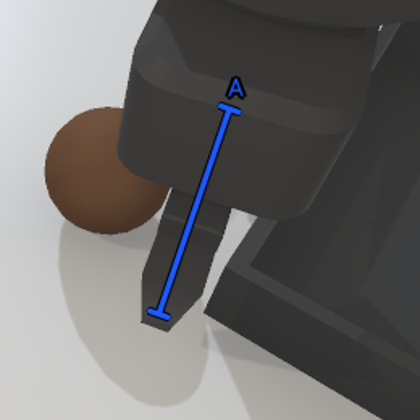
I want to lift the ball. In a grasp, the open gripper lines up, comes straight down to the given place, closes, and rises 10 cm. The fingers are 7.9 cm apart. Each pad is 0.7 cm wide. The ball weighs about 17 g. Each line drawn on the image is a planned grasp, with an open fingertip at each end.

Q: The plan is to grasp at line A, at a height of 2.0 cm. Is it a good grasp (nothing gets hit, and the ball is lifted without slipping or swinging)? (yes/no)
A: no
